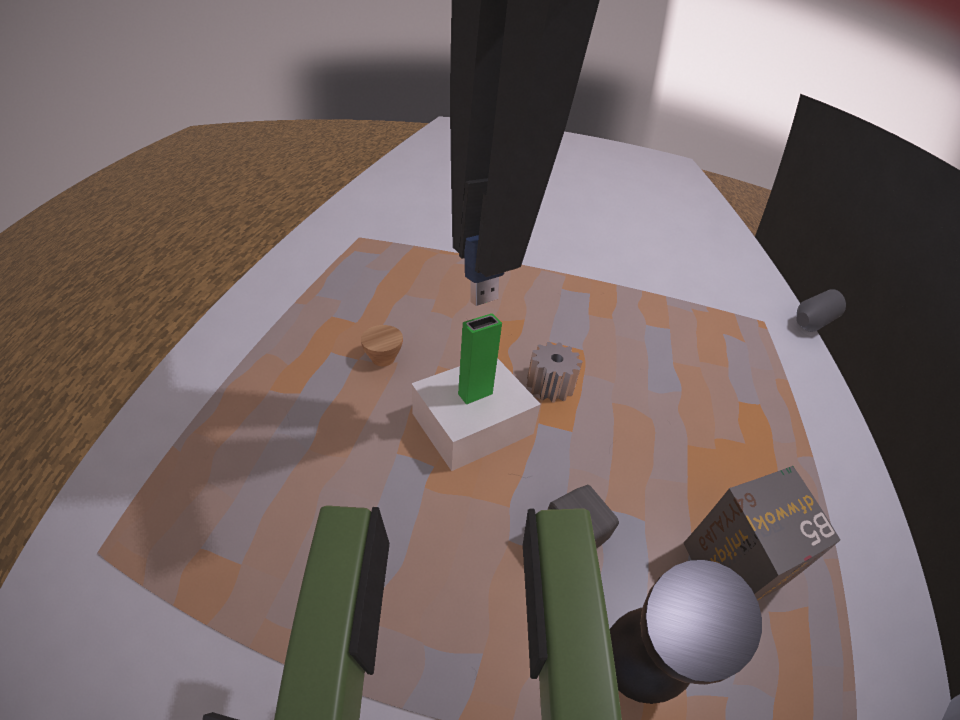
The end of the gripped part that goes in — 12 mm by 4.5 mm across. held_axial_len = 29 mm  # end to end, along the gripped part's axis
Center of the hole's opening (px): (482, 322)
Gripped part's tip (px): (484, 300)
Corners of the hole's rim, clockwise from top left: (467, 323), (491, 316), (497, 322), (473, 329)
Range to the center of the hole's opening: 21.0 cm
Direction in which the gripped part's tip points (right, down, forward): [0.00, 0.81, 0.58]
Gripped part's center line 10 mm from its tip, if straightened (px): (486, 281)
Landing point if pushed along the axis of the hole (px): (482, 323)

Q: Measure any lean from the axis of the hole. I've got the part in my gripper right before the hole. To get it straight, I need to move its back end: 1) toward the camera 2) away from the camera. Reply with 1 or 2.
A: 1

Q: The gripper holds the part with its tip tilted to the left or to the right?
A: The tip is tilted to the right.

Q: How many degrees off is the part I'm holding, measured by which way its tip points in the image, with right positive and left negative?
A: 5°

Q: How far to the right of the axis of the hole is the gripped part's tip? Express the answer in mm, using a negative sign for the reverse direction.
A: 0.0
